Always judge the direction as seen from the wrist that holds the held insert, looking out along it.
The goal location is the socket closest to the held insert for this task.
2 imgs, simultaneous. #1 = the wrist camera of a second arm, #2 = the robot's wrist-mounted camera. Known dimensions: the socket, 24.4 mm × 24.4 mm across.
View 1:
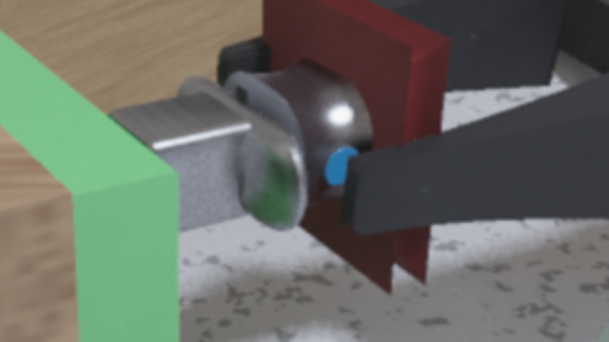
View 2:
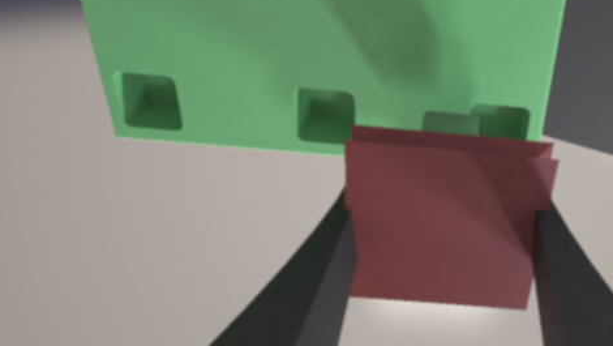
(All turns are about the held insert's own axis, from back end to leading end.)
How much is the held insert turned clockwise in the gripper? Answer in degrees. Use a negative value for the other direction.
5.9
